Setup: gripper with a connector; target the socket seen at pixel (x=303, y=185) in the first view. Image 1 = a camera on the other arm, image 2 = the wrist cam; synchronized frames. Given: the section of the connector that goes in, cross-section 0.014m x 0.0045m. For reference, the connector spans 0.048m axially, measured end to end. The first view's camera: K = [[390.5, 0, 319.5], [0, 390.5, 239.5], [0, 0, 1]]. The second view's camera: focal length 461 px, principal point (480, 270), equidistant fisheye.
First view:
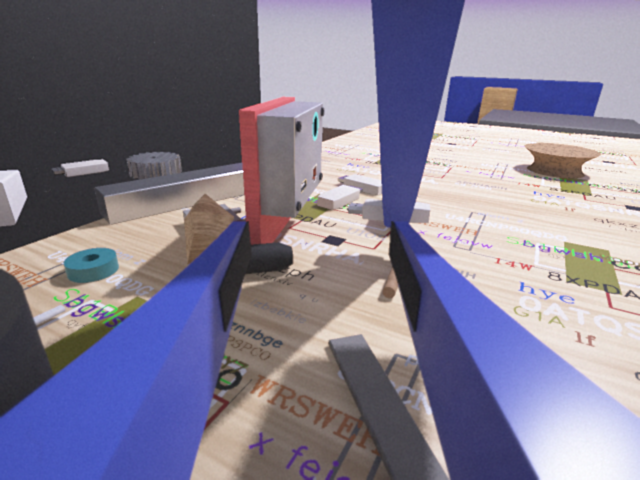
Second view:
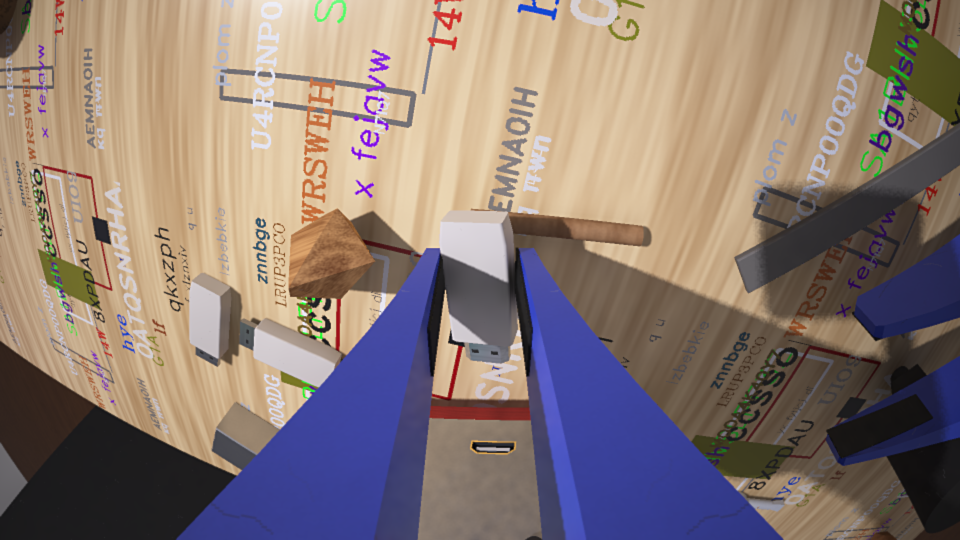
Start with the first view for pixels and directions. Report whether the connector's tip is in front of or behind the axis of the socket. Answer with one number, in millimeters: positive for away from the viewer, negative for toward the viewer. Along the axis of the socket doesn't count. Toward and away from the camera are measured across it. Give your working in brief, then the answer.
The first view: tip at (349, 207), socket at (303, 185)
The second view: tip at (487, 358), socket at (492, 447)
Let g be the gap along the axis, d the offset away from the first view's camera, and s the offset downward in the first view
s ≈ 11.1 mm
In the first view it looks 29.4 mm out along the axis: 0.97 g + 0.23 d - 0.01 s = 29.4
In the second view it looks 1.9 mm across the axis (right is positive): -0.86 d + 0.51 s = 1.9
Solving: g = 29.4 mm, d = 4.4 mm
Final answer: 4.4

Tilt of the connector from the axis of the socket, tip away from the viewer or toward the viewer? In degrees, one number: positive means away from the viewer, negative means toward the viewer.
2

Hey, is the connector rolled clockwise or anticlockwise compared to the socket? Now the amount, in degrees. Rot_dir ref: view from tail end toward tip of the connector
Clockwise, 8°
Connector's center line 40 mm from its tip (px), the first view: (415, 212)
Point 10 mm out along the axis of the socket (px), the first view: (319, 186)
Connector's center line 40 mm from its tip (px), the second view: (477, 243)
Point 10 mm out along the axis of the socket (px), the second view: (490, 427)
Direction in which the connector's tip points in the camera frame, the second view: [0.08, 0.88, 0.47]
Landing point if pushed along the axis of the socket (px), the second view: (495, 422)
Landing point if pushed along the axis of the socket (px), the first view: (303, 203)

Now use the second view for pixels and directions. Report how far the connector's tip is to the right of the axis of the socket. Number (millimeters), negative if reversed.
1.8

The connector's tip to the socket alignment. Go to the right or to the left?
Left

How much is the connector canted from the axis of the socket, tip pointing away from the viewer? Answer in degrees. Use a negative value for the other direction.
2

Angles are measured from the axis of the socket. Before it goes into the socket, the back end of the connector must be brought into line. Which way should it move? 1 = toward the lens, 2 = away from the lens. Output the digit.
2
